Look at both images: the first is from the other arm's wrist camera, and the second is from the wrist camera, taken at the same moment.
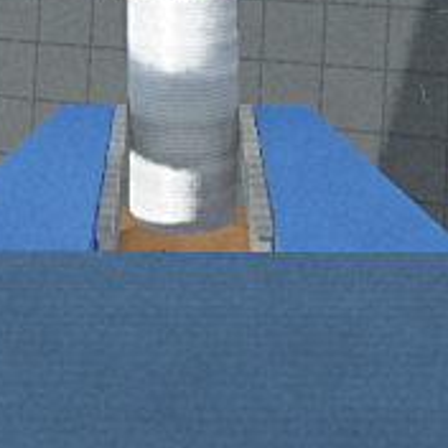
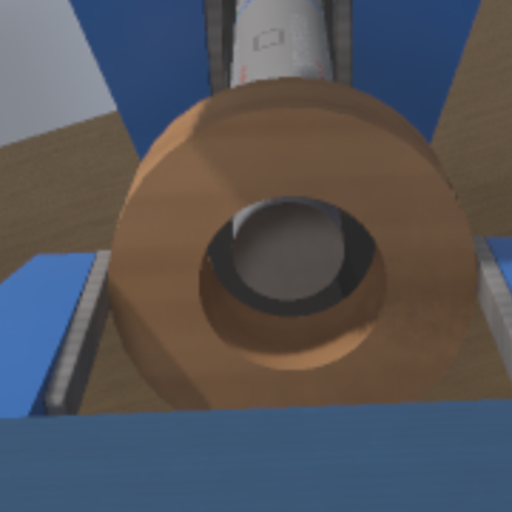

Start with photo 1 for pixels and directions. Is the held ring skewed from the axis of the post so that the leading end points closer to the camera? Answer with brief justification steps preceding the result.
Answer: Leading end at [187, 242]
10 mm back along its center line: [187, 318]
If it were straight, that would be at [187, 314]
The difference has a component of 4.6 px closer to the camera
At about 3.62 px/mm, that's 4.6 / 3.62 = 1.3 mm
Its tail end leans asin(1.3 / 10) = 7° that way, so its leading end points farther from the camera
Answer: no

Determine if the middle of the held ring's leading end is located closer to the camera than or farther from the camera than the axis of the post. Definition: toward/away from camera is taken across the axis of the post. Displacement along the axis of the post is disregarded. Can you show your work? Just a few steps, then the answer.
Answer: Photo 1: leading end at [187, 242], post at [184, 212]
Photo 2: leading end at [290, 238], post at [288, 251]
Let g be the gap along the axis, d the offset away from photo 1's camera, and s the offset to the right in photo 1
s ≈ 0.4 mm
In photo 1 it looks 3.8 mm out along the axis: 0.93 g - 0.37 d = 3.8
In photo 2 it looks -1.6 mm out along the axis: 0.5 g + 0.86 d - 0.01 s = -1.6
Solving: g = 2.7 mm, d = -3.4 mm
Answer: closer

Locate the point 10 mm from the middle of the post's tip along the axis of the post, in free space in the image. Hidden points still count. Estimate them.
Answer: [184, 283]

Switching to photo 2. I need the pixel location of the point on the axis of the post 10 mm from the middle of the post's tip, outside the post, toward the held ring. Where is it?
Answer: [289, 293]

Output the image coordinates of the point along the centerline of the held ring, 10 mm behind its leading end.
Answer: [292, 271]

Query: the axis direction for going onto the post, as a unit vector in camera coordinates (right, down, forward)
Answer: [-0.01, -0.37, 0.93]

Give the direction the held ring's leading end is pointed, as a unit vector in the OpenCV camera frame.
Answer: [0.00, -0.25, 0.97]

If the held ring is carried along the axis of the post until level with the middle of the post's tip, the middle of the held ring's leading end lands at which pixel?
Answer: [290, 228]

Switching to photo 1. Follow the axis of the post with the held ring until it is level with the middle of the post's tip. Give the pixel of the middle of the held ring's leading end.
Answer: [187, 222]

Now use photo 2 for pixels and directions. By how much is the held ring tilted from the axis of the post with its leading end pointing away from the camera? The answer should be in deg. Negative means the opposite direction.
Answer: 7

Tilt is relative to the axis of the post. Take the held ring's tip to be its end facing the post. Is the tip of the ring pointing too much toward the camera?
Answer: No
